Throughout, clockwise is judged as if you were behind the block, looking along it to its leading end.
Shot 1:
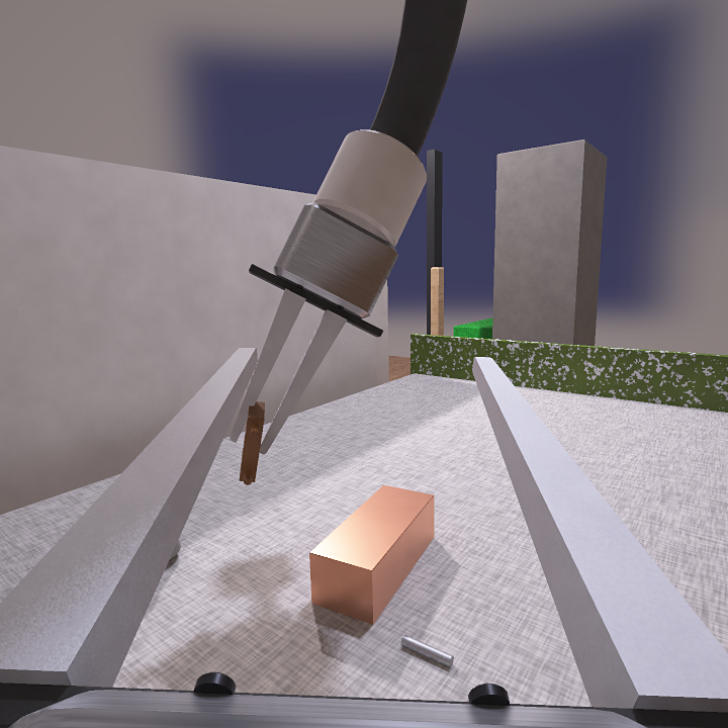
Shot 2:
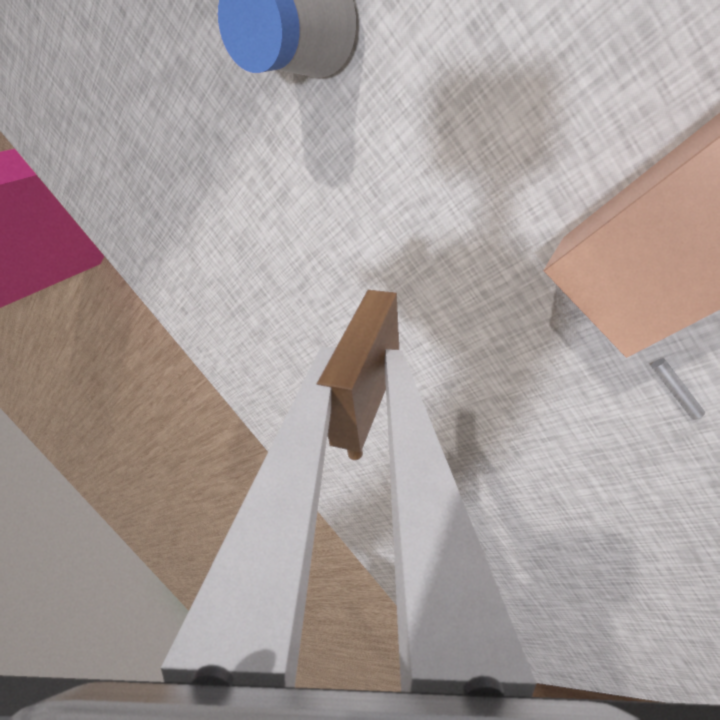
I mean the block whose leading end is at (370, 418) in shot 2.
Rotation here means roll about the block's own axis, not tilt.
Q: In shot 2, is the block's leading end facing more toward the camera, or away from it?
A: Away
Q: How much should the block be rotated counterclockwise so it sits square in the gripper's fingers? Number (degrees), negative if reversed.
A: 17
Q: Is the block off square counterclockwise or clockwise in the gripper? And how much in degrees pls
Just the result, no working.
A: Clockwise, 17°
